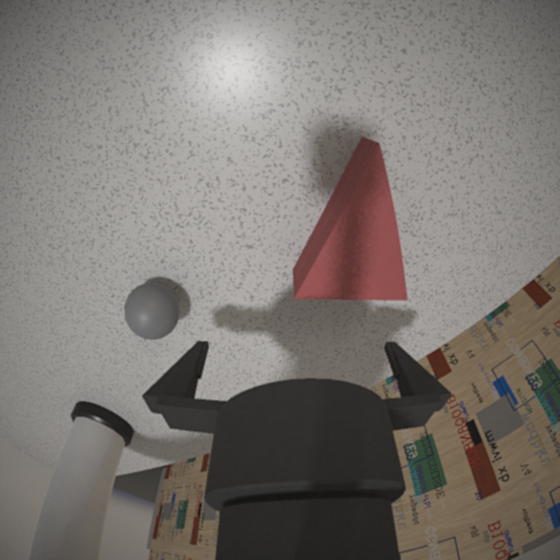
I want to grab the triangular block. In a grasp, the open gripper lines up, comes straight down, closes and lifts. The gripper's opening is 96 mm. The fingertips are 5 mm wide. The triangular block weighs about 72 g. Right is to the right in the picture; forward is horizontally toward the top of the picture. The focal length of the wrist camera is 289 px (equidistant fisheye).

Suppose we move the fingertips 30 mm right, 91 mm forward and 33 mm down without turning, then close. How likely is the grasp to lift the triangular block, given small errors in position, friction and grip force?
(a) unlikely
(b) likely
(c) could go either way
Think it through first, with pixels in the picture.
Open fingertips: (263, 152) and (446, 168)
Their height above the table: 13 mm
Way in: clear.
The fingers overlap it by 17 mm from their tips.
Width at the pads: 8 mm
Once gripped, the pads press on it about 20° from head-on.
Weight: about 72 g
Center of mass: (356, 242), 45 mm horizontally from the middle of where it's gripped
The pads can hold that.
Answer: b
